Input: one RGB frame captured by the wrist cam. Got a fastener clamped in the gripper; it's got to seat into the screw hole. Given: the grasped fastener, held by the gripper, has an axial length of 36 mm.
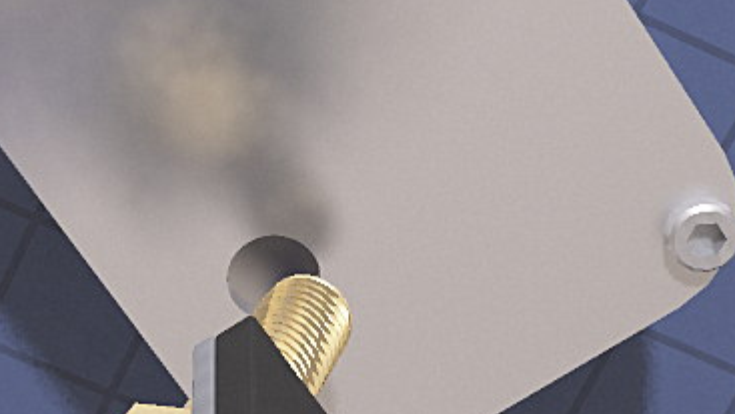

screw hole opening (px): [273, 278]
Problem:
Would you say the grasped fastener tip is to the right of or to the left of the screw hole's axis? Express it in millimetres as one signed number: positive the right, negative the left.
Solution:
+2.7
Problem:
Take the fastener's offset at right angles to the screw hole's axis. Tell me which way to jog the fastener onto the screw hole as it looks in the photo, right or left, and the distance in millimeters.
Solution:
Left, 2.7 millimeters
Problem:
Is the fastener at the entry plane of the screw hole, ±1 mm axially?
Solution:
no
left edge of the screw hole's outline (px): [226, 282]
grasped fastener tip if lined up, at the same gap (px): [276, 323]
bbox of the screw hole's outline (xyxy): [226, 235, 320, 321]
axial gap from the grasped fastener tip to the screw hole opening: 8.1 mm
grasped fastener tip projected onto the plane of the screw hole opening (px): [303, 272]
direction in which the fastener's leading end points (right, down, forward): [0.31, -0.15, 0.94]
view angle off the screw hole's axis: 27°
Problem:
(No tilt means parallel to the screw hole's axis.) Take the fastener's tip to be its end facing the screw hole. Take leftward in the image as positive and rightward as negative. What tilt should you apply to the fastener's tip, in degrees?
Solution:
18°
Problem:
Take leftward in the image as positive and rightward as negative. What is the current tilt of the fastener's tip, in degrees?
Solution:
-18°
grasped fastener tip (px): [308, 316]
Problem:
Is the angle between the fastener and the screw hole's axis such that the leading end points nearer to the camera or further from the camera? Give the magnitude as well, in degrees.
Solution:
6° further
